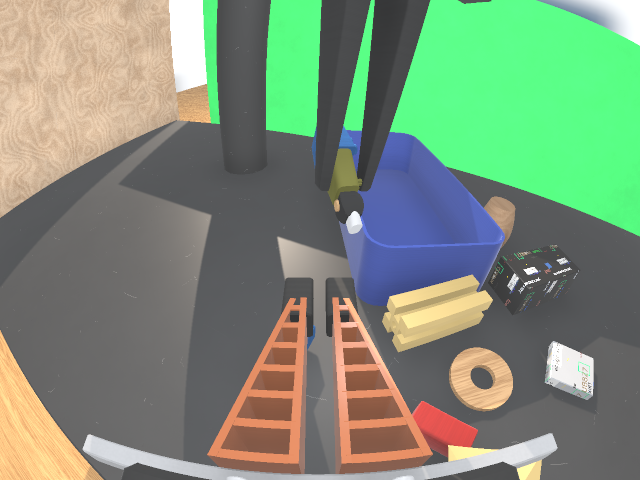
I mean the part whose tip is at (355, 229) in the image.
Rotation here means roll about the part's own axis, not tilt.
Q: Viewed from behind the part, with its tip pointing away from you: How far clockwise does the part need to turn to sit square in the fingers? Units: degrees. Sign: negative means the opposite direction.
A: -9

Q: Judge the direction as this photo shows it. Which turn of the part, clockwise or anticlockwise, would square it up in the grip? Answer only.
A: clockwise

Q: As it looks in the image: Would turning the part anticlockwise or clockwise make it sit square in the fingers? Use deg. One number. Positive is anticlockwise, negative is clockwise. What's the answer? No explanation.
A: -9
